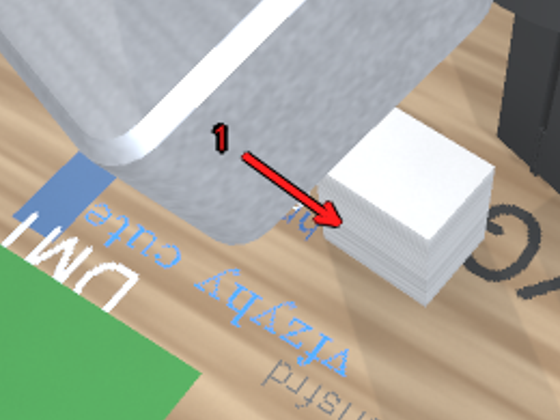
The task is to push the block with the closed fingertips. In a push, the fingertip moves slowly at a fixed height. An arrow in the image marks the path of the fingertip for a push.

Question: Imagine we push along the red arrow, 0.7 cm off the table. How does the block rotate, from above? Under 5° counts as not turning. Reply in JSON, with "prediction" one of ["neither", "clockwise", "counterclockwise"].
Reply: {"prediction": "counterclockwise"}
